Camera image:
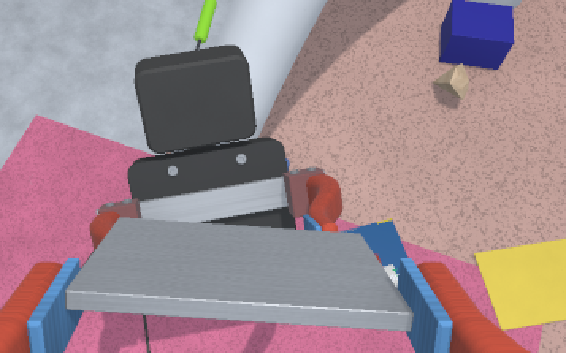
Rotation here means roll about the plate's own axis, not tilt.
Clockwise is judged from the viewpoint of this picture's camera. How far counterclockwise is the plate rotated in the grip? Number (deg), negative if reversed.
-4.0
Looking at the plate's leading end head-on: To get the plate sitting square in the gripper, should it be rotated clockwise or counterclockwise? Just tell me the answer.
clockwise
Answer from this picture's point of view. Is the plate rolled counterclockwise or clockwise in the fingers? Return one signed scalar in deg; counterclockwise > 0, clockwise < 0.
-4.0
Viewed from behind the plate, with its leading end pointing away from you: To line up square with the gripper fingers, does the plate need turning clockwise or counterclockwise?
counterclockwise
